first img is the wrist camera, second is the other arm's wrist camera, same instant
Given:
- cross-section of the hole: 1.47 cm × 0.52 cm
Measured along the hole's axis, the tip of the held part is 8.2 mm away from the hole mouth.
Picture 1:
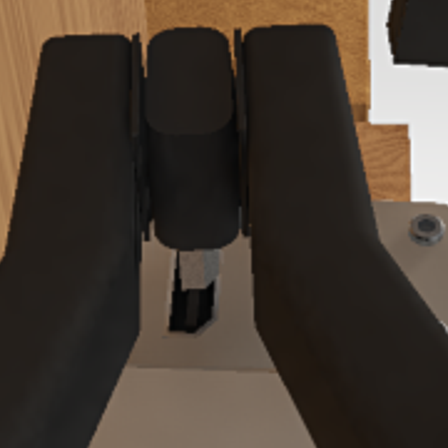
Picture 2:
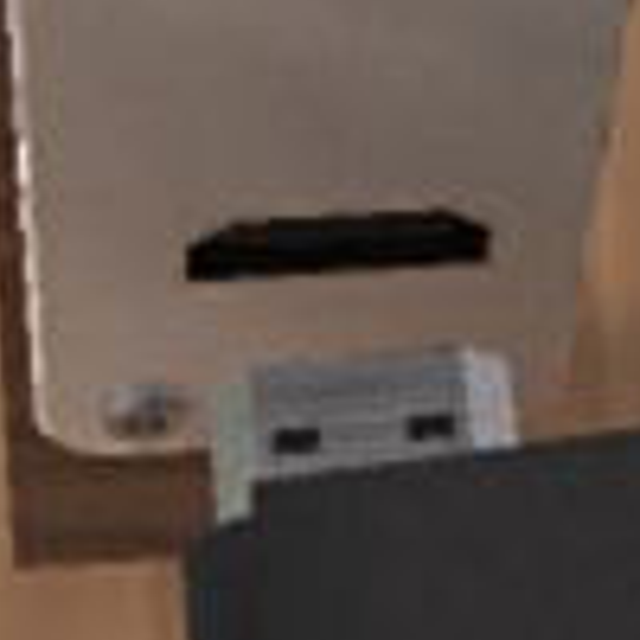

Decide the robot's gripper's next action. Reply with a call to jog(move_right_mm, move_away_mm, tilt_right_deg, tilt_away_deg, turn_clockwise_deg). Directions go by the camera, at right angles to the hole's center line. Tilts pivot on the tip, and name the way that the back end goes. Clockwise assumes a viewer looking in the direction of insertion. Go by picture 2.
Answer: jog(-0.1, 1.2, 0, 0, 5)
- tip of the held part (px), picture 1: (200, 243)
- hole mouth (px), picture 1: (194, 284)
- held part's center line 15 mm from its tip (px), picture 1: (194, 158)
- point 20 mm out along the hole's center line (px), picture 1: (185, 177)
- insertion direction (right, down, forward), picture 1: [0.06, 0.64, 0.77]
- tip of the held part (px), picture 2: (356, 378)
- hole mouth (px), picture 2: (338, 243)
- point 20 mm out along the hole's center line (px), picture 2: (381, 615)
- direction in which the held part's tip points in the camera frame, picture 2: [-0.09, -0.84, 0.53]
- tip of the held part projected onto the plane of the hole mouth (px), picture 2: (339, 230)
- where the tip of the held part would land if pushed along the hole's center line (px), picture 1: (203, 285)
